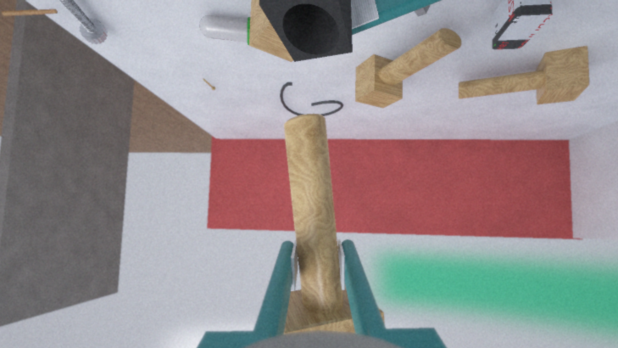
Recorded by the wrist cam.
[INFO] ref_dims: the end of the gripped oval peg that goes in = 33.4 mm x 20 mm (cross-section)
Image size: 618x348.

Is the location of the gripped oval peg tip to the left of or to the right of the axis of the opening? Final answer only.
left
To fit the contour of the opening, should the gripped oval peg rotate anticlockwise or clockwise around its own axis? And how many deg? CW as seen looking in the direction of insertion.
anticlockwise, 28 deg
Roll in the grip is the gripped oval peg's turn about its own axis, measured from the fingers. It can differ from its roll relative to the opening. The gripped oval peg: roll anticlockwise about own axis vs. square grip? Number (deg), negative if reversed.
-14
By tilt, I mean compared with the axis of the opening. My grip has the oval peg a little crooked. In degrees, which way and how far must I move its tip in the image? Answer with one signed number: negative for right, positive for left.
-5°
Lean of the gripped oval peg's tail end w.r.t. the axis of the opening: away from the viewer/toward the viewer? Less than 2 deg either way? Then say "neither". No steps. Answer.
away
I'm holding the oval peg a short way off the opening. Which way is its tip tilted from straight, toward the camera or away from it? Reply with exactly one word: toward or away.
toward
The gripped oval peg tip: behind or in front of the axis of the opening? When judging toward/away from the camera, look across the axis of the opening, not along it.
behind
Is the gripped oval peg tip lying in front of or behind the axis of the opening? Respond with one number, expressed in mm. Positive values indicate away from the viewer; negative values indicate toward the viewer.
+15
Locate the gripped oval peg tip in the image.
(303, 120)
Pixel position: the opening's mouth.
(311, 32)
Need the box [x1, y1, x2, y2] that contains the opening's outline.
[282, 3, 339, 54]
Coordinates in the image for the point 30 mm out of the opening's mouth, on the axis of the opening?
(312, 95)
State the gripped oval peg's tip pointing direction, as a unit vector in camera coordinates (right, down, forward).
[-0.10, -0.99, -0.08]
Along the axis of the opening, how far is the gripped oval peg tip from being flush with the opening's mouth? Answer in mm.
36 mm
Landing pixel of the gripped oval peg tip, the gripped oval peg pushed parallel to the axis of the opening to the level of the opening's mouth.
(302, 50)
